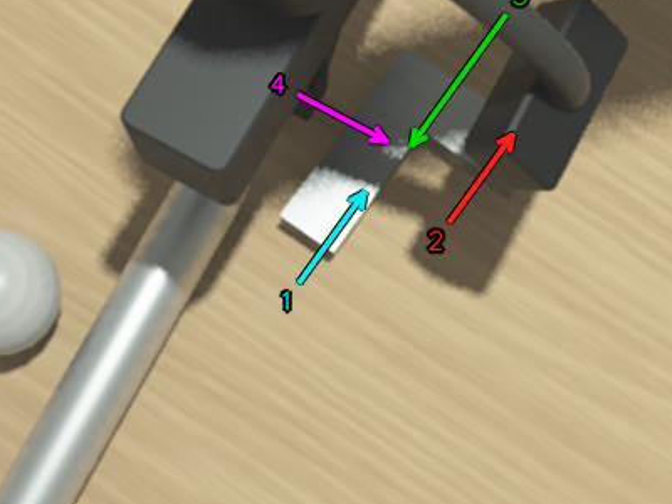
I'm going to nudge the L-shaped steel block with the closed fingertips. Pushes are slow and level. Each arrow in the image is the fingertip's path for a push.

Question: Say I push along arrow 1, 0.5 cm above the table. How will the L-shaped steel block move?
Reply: It slides along with almost no turn.
